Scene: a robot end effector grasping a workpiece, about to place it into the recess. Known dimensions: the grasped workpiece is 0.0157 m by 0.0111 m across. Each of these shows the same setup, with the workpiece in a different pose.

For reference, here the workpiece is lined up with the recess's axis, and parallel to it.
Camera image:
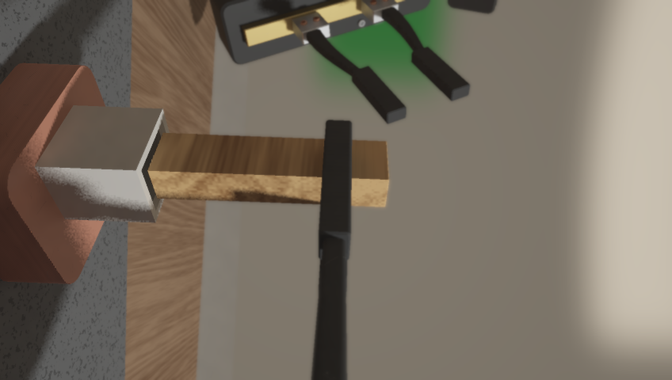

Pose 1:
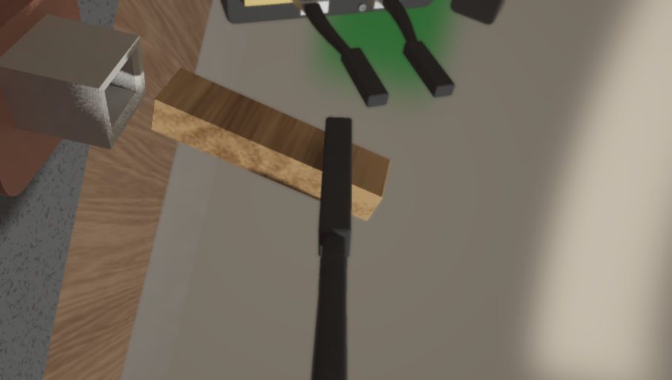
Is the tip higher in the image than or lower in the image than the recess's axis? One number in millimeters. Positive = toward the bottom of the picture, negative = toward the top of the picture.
-0.9

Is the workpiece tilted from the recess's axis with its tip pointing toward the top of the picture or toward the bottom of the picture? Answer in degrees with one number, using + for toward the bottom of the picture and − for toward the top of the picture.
-10.8

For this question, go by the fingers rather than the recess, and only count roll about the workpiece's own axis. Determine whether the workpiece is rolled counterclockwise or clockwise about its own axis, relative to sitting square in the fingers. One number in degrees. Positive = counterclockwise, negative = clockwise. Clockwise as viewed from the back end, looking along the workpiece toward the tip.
-1.9

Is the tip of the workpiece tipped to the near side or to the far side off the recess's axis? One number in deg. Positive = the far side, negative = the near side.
-1.9

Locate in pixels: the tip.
(165, 97)

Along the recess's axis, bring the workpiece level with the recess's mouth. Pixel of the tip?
(123, 88)

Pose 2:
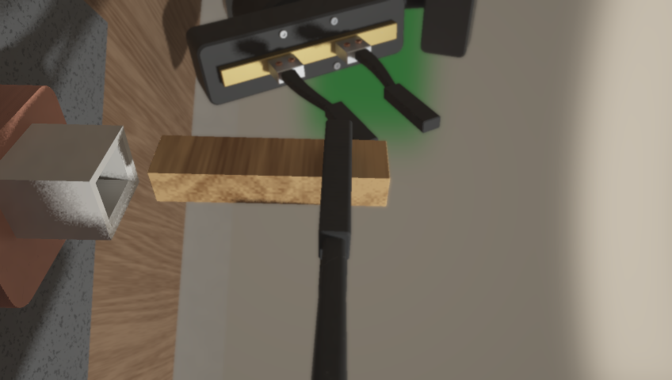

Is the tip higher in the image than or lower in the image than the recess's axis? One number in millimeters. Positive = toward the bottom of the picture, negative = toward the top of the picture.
-4.2

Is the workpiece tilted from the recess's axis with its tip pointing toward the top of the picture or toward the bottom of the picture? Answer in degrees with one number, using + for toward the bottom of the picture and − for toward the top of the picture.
0.0

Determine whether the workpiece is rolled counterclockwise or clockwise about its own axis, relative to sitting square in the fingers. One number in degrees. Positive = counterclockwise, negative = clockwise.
-0.8

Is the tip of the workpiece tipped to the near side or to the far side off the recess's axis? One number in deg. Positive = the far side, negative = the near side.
0.0

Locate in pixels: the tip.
(158, 167)

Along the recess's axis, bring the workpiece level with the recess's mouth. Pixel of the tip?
(120, 166)

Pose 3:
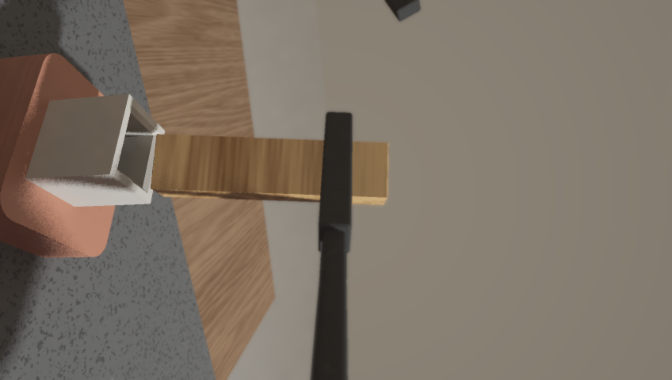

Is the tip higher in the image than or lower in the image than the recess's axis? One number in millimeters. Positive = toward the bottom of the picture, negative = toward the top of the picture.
4.9

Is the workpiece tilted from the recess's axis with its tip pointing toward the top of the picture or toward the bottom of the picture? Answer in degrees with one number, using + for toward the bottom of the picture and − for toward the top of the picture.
-5.4

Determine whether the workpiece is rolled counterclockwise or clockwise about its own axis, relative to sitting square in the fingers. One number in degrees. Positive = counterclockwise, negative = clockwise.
31.3

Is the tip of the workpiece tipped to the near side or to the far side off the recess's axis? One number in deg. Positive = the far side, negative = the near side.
-9.9

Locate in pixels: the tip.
(159, 166)

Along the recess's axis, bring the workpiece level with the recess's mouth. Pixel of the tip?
(136, 167)

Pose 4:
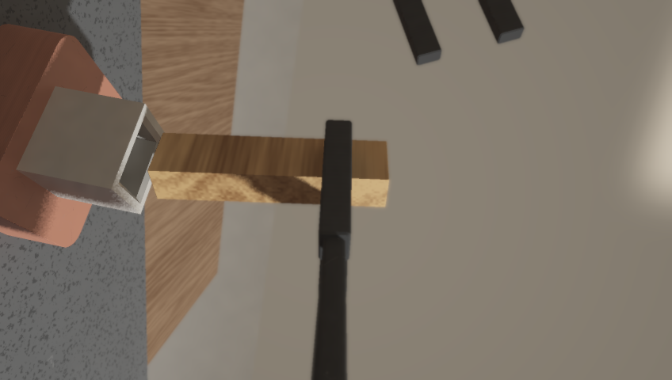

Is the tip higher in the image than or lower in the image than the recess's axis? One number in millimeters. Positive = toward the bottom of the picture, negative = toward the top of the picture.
0.3

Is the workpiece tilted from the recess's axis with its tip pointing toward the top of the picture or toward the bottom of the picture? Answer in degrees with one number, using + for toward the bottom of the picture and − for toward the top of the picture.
9.1

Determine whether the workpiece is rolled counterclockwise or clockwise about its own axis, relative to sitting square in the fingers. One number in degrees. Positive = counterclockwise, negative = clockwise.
0.0

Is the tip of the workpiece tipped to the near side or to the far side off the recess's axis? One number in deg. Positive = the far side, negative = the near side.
-3.5

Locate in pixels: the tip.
(159, 165)

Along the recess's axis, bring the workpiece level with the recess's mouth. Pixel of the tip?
(145, 162)

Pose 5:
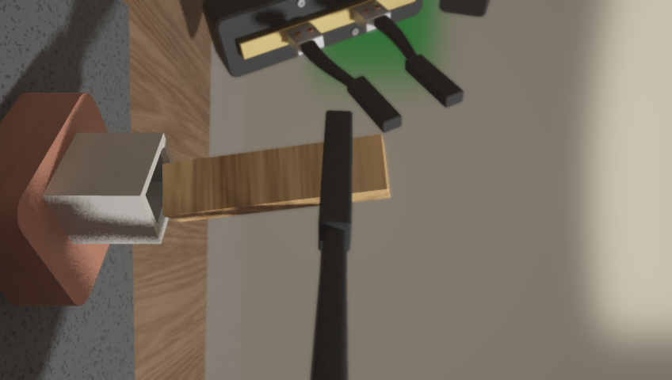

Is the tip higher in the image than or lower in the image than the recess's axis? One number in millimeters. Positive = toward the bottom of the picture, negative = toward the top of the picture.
1.7

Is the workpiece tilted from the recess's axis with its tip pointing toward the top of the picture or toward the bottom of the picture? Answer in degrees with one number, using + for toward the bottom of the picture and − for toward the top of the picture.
6.9

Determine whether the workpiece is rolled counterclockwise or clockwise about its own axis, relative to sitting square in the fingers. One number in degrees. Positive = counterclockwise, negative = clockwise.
30.0

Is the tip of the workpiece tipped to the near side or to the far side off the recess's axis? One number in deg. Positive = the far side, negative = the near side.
8.2

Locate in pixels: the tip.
(171, 193)

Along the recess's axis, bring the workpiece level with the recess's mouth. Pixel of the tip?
(165, 193)

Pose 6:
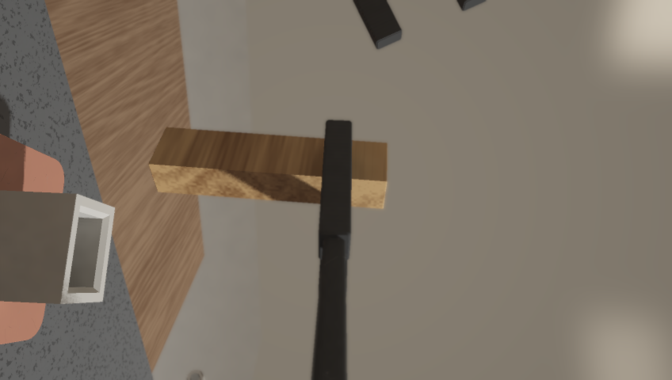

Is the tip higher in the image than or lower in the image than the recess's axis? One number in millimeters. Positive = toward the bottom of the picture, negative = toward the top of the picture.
-25.7

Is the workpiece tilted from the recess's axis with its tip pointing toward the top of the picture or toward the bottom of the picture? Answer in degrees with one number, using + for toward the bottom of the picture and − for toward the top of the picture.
-1.8

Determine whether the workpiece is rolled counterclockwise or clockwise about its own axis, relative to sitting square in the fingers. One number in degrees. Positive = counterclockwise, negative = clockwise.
0.0

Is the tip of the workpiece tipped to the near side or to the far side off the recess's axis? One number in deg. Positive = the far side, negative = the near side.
1.5

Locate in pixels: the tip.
(161, 159)

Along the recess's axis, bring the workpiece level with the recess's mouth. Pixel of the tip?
(127, 157)

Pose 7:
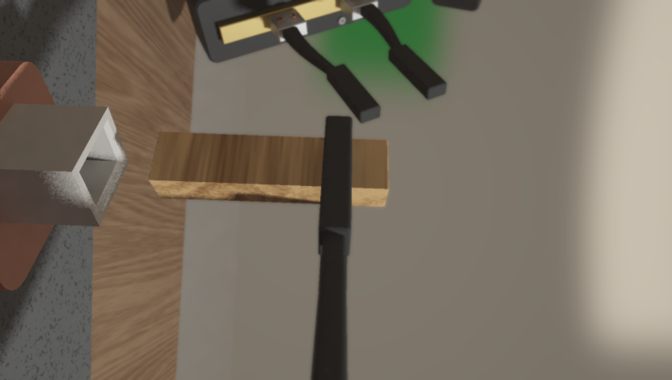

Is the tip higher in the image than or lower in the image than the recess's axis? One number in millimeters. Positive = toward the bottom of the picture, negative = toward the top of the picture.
-0.9

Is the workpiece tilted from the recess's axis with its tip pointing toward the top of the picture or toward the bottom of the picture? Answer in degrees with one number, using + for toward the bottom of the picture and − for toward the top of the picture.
0.0

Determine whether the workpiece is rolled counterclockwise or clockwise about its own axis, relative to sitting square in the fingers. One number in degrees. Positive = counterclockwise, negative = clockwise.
16.0

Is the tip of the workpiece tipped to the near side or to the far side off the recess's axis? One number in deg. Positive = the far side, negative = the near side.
0.0

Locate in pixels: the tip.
(159, 165)

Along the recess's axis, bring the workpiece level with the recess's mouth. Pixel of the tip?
(114, 163)
